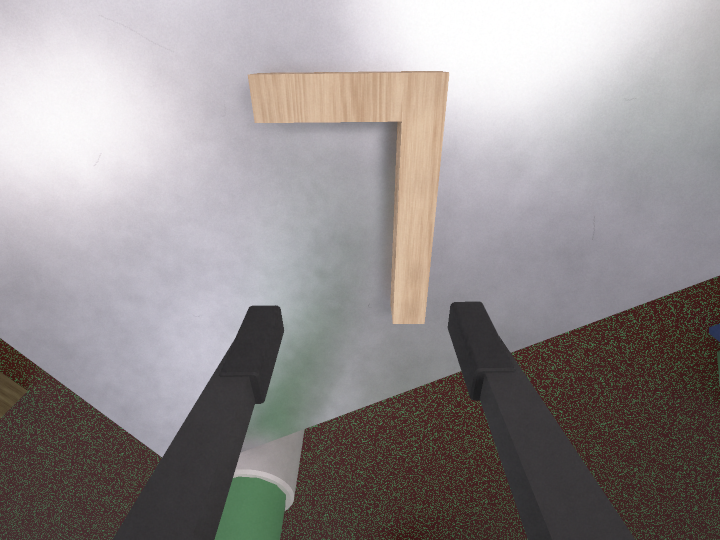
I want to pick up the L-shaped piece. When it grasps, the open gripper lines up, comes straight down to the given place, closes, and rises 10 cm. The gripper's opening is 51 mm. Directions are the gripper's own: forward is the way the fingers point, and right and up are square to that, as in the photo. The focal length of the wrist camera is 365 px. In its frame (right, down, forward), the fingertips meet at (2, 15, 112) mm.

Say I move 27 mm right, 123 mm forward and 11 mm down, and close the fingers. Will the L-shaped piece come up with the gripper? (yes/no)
yes

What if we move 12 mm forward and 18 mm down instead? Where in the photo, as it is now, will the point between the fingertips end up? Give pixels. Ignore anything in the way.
(365, 335)

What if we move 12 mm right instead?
(405, 316)
